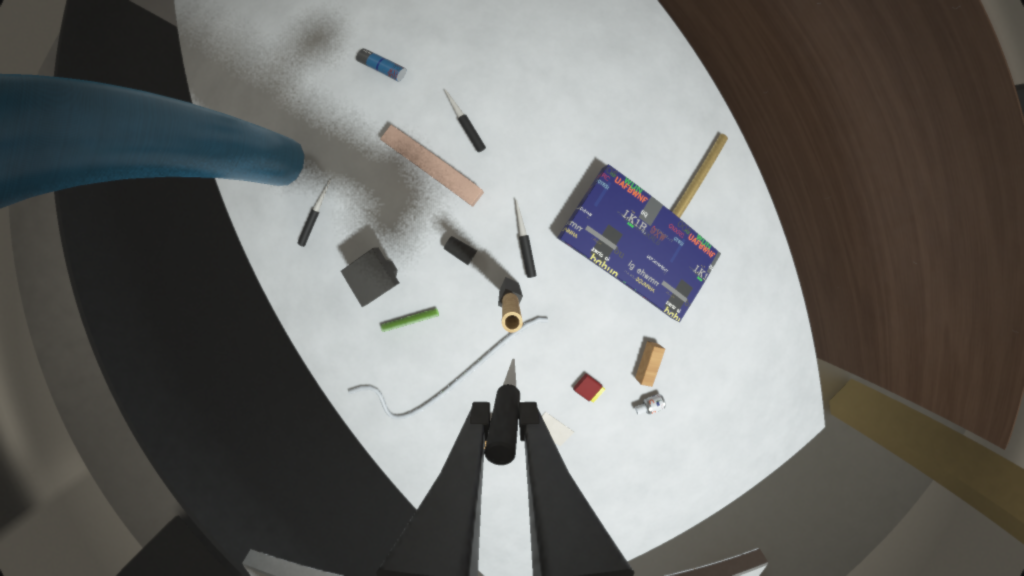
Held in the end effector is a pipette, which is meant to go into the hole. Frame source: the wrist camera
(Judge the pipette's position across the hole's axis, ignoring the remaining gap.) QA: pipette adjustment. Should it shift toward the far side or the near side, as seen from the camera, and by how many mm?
Near side, 12 mm
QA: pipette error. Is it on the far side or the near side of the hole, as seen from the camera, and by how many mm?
Far side, 12 mm
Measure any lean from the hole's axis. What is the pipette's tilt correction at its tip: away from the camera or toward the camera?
The tip needs 3.6° away from the camera.
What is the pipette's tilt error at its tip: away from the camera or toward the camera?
The tip is off by 3.6° toward the camera.
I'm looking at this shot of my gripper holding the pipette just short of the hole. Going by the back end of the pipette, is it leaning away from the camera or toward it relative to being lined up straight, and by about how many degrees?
Away from the camera, 3.6°
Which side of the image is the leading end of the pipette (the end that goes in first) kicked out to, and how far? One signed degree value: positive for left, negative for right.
-4.8°
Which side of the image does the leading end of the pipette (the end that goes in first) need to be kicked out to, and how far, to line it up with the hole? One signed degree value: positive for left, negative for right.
4.8°
